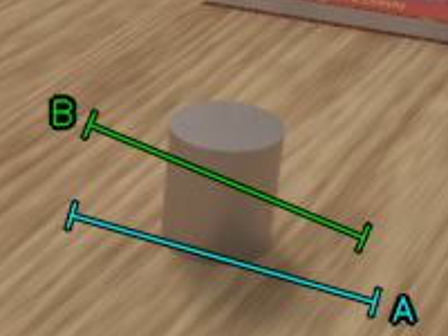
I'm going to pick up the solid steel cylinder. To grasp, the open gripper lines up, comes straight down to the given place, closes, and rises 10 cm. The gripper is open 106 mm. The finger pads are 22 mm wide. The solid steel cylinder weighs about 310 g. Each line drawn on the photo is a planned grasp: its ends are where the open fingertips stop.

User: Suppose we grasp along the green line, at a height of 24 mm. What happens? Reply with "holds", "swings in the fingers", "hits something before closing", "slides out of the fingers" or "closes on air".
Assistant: holds
